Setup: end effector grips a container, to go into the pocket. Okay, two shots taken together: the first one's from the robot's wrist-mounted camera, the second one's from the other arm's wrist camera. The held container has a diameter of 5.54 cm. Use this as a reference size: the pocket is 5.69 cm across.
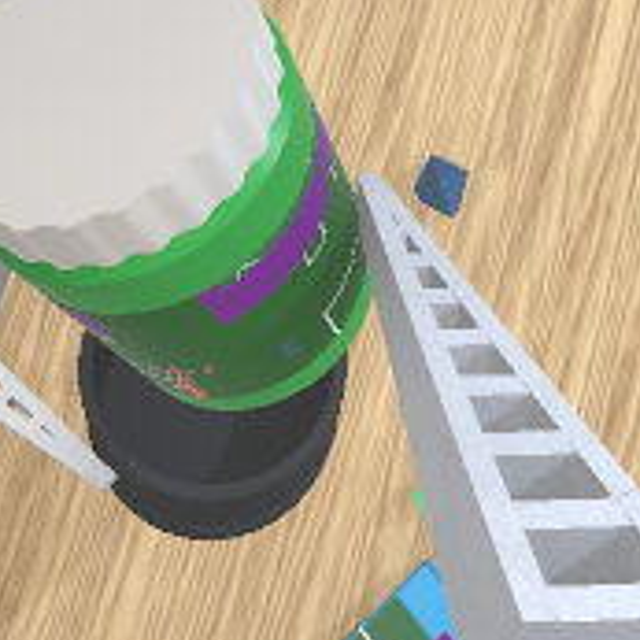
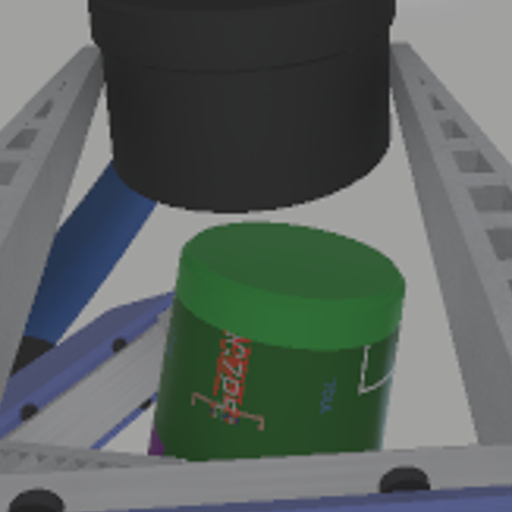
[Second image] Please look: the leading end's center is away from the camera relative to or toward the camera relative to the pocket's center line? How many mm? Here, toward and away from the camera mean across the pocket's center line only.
away, 1.8 mm

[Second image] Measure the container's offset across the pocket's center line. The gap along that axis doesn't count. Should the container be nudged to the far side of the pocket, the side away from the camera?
No

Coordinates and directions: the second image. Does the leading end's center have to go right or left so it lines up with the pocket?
left

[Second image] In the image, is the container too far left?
No

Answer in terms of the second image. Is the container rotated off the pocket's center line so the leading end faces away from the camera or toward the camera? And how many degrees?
away, 16°

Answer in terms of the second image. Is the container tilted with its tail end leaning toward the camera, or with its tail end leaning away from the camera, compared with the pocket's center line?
toward

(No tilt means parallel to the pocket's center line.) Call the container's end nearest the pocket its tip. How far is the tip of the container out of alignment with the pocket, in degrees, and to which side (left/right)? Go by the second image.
12 degrees, right

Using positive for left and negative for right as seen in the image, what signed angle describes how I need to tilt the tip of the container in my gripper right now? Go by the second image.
12°
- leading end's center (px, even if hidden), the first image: (247, 277)
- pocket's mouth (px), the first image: (214, 354)
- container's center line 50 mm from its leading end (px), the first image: (154, 156)
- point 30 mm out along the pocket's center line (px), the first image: (214, 305)
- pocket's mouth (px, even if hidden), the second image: (254, 138)
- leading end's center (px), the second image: (295, 255)
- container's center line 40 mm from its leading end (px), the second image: (269, 421)
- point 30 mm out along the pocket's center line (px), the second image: (261, 253)
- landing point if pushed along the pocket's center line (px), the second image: (289, 132)
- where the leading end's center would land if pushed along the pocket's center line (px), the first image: (243, 334)

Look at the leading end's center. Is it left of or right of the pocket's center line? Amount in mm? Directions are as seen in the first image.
right, 6.7 mm

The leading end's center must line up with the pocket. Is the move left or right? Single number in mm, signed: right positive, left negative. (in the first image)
-6.7

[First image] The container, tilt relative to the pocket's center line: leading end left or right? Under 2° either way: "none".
right

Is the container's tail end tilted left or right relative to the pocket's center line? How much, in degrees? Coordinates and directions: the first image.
left, 20°
